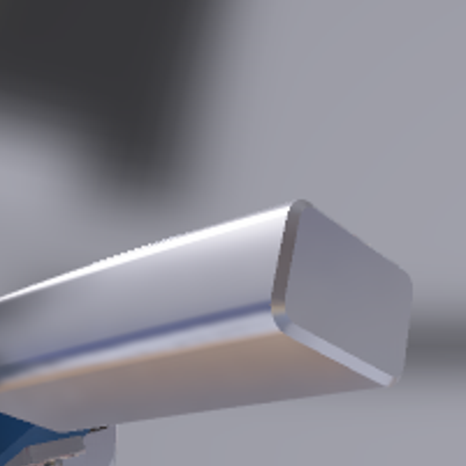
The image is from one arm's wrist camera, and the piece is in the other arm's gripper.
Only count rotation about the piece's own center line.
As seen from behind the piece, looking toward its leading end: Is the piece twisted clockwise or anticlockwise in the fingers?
Anticlockwise
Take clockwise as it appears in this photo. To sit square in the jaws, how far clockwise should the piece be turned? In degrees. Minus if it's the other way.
-23.6
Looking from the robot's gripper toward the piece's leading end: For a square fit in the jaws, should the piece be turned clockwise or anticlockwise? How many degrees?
23.6° clockwise
